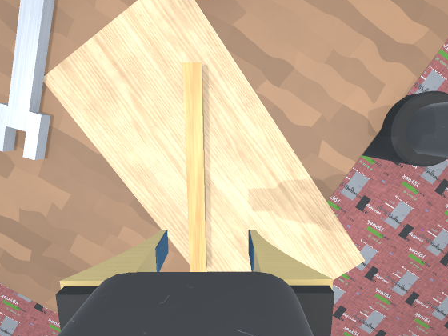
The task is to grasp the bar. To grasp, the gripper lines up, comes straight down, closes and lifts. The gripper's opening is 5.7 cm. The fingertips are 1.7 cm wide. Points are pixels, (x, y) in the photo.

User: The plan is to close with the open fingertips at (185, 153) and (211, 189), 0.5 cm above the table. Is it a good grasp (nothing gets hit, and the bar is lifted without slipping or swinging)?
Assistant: No.
